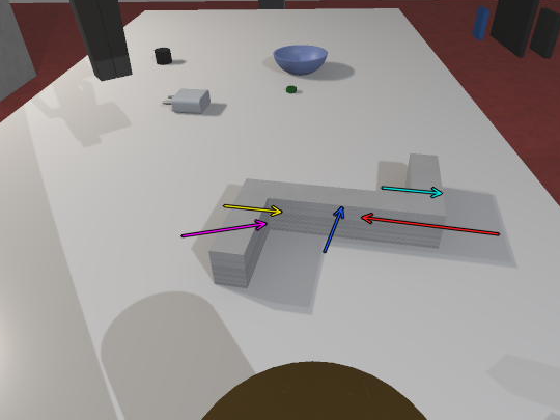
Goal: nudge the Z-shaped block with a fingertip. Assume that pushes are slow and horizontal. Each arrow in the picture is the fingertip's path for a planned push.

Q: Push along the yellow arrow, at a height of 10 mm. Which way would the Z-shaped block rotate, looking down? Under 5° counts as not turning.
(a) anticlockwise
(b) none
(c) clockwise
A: b
